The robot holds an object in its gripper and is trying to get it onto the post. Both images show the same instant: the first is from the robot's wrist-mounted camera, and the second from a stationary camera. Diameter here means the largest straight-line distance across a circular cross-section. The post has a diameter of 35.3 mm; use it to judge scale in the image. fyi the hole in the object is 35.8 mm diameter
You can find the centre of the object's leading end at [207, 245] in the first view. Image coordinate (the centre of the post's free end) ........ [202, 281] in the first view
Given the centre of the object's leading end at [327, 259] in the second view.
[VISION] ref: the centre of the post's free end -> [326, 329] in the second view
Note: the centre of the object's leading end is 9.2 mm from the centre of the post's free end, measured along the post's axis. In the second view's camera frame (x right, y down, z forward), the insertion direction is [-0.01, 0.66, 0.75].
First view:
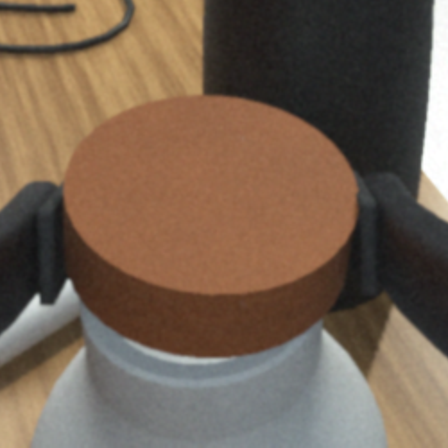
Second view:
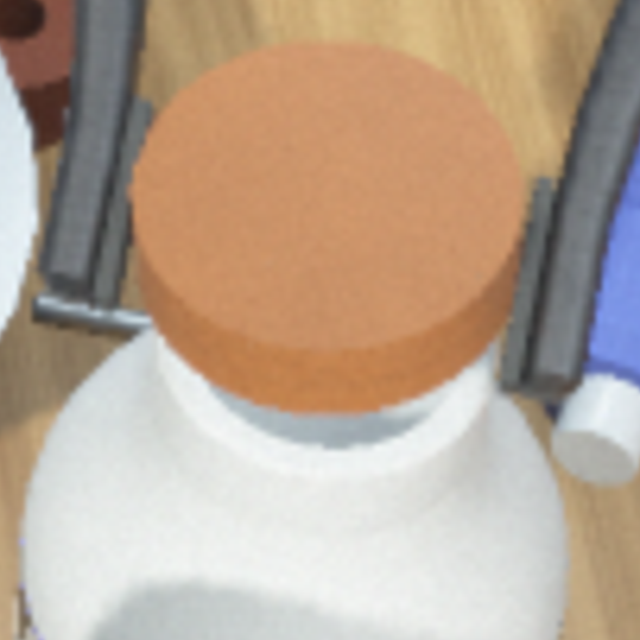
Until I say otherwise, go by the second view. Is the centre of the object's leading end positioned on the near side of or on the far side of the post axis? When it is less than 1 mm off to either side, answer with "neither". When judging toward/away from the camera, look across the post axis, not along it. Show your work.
The second view: leading end at [327, 259], post at [326, 329]
The first view: leading end at [207, 245], post at [202, 281]
Let g be the gap along the axis, d the offset away from the second view's camera, and s the offset to the right in the second view
s ≈ -0.9 mm
In the second view it looks 7.1 mm out along the axis: 0.58 g + 0.82 d = 7.1
In the first view it looks 4.8 mm out along the axis: 0.69 g - 0.72 d = 4.8
Solving: g = 9.2 mm, d = 2.2 mm
Final answer: Far side
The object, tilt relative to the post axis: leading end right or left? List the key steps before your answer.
Leading end at [327, 259]
10 mm back along its center line: [326, 199]
If it were straight, that would be at [336, 200]
The difference has a component of 9.7 px left
At about 10.1 px/mm, that's 9.7 / 10.1 = 1.0 mm
Its back end leans asin(1.0 / 10) = 6° that way, so its leading end points right
Final answer: Right
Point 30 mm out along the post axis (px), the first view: [195, 115]
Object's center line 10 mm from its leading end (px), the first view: [212, 189]
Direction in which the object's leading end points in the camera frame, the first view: [-0.10, 0.86, 0.51]
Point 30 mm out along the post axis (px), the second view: [352, 153]
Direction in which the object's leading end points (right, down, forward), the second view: [0.09, 0.67, 0.74]
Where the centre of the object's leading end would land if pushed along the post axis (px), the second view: [320, 311]
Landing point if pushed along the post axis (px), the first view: [209, 292]
